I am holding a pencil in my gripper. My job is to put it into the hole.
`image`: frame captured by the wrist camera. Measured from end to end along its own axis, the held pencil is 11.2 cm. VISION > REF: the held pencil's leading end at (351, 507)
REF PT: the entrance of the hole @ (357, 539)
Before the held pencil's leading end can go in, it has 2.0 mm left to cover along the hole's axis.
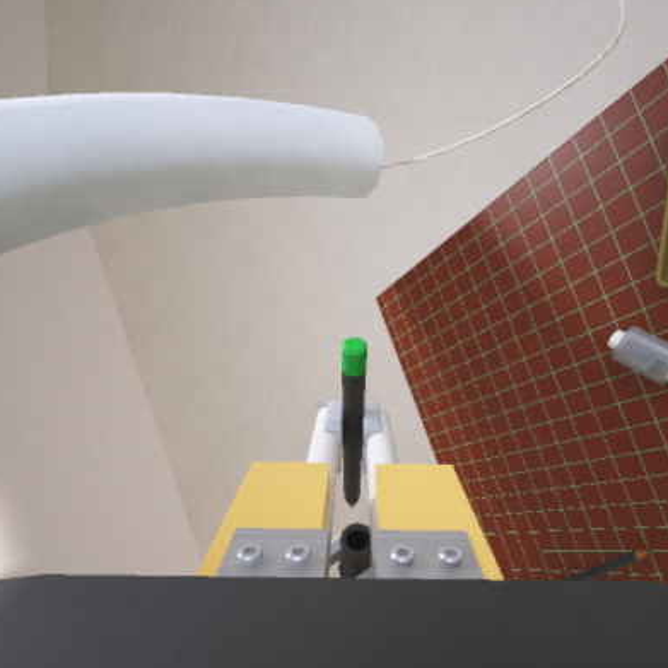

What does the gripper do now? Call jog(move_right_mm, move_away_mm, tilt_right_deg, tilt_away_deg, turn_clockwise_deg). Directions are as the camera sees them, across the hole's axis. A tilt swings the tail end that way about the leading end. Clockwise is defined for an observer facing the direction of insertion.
jog(3.2, -15.3, 0, 0, 0)

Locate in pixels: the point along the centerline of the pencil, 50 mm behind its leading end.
(352, 454)

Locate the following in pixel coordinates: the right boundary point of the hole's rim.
(367, 539)

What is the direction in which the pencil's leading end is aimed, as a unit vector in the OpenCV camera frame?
[-0.02, 0.60, 0.80]

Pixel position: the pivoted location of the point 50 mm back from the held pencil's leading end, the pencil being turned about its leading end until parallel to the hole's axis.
(352, 454)

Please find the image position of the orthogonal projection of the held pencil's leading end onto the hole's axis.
(357, 537)

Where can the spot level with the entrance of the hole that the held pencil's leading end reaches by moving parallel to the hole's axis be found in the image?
(351, 509)

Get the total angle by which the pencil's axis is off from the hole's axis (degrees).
0 deg
